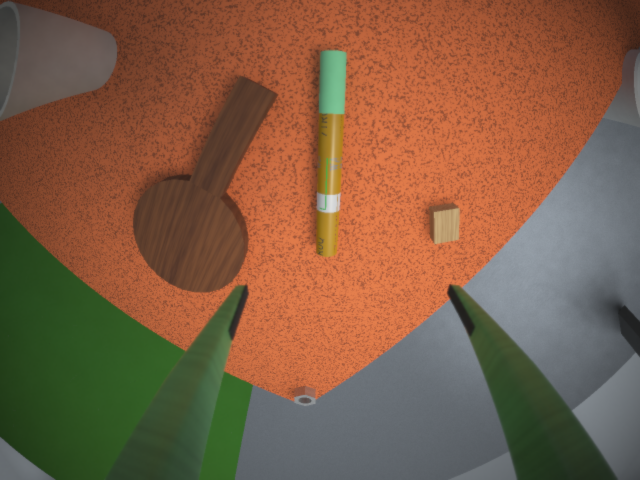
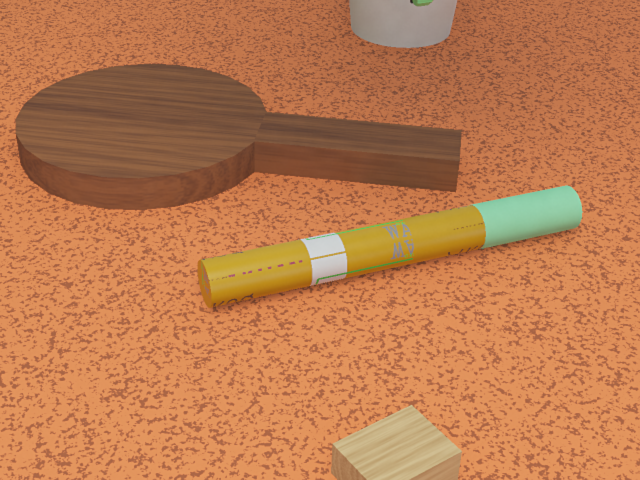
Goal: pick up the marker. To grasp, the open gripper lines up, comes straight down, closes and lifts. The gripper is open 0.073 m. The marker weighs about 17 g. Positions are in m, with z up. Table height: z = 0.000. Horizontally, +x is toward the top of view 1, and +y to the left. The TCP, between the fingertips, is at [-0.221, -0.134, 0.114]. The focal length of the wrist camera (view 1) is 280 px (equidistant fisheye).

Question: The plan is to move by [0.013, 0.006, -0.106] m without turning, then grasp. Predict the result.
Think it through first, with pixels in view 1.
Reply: Open fingertips: [275, 176] and [383, 177]
Their height above the table: 0.008 m
Way in: clear.
The fingers overlap it by 0.008 m from their tips.
Width at the pads: 0.015 m
Once gripped, the pads press on it head-on.
Weight: about 17 g
Center of mass: [330, 158], 0.012 m horizontally from the middle of where it's gripped
The pads can hold that.
Answer: It's held firmly, and lifts cleanly.
